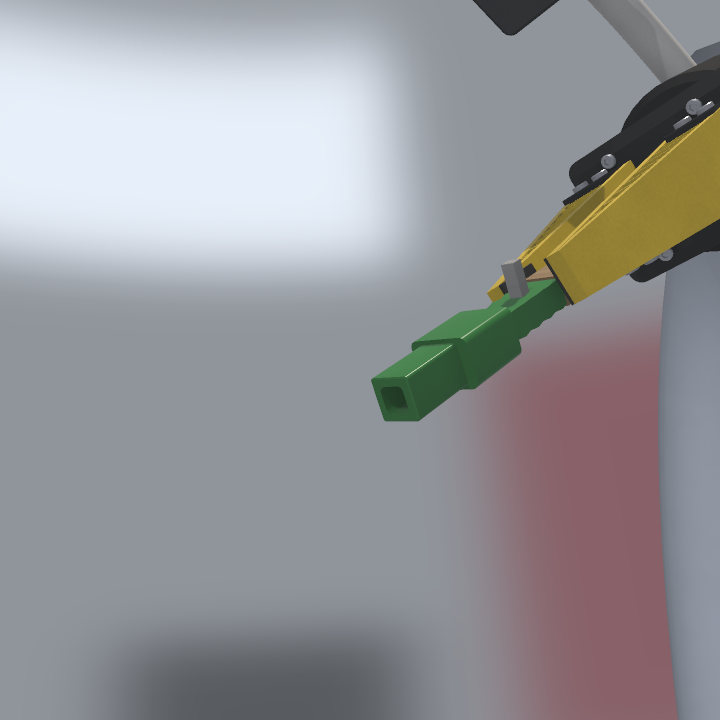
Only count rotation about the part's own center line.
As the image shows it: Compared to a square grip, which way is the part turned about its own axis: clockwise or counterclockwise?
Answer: clockwise
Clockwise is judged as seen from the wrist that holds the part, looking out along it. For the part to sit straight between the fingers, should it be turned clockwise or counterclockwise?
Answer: clockwise
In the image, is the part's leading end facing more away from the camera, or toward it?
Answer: toward
